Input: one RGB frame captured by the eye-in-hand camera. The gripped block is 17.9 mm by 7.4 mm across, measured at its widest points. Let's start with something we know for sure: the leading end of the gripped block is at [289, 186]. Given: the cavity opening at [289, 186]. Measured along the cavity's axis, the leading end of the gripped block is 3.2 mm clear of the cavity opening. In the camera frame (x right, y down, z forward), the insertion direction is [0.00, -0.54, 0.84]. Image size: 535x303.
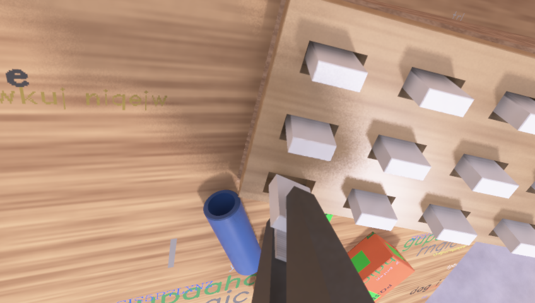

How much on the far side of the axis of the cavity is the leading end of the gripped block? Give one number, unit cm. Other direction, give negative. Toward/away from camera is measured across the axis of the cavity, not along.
-0.3
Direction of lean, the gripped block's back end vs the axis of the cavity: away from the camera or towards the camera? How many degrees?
Away, 0.8 degrees
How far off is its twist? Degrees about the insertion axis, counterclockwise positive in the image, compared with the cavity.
-14.8
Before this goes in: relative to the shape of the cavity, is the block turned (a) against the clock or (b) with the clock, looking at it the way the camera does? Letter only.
b
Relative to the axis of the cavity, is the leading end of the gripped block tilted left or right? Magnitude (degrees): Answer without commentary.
Left, 1.3 degrees
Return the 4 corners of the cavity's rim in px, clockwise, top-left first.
[268, 171], [316, 181], [307, 200], [262, 192]
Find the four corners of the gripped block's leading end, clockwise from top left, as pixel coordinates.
[276, 173], [309, 187], [301, 198], [268, 184]
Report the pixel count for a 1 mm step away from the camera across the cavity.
1.6
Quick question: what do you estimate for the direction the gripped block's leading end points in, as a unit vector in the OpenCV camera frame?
[-0.02, -0.55, 0.83]
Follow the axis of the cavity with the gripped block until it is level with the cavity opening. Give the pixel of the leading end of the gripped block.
[288, 182]
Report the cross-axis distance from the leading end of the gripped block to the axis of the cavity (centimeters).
0.3 cm
